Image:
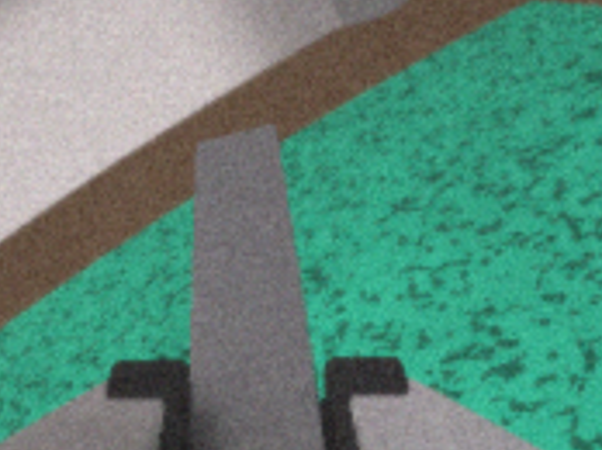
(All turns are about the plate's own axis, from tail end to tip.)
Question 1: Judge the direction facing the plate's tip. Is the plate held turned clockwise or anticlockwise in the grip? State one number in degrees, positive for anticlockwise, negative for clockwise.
-14.3
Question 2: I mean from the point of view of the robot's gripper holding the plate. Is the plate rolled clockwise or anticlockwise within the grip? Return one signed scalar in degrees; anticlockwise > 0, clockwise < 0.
14.3
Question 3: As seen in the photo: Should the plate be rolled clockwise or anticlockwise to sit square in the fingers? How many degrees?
14.3° clockwise
